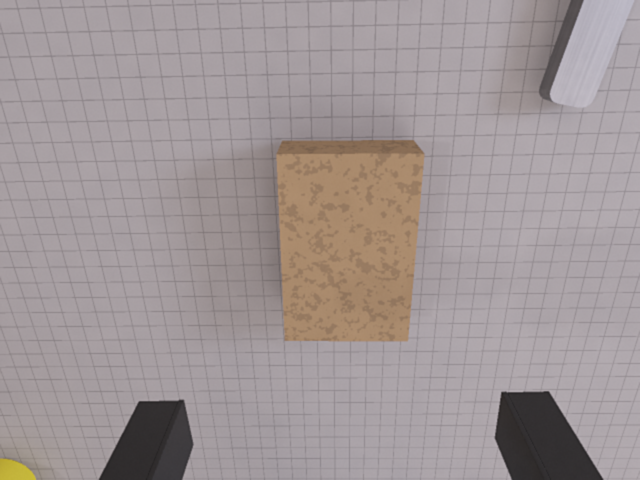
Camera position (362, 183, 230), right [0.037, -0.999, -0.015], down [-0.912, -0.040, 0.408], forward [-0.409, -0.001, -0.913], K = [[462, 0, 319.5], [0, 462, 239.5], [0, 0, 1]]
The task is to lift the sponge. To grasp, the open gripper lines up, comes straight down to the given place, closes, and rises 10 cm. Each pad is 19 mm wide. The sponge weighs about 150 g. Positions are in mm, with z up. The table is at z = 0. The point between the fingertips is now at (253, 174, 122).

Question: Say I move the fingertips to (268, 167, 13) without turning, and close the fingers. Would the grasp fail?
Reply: No
